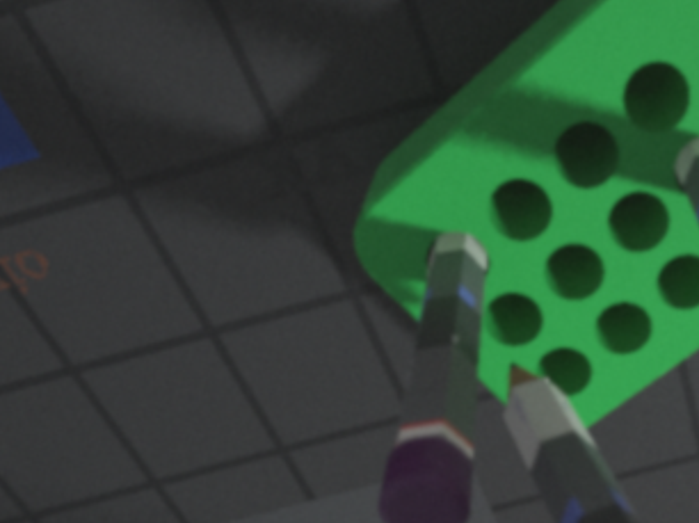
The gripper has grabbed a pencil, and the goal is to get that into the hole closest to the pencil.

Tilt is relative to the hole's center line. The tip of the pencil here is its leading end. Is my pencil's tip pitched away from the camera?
Yes.

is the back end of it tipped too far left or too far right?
right

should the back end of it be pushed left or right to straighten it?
left

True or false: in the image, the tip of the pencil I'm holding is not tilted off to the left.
False
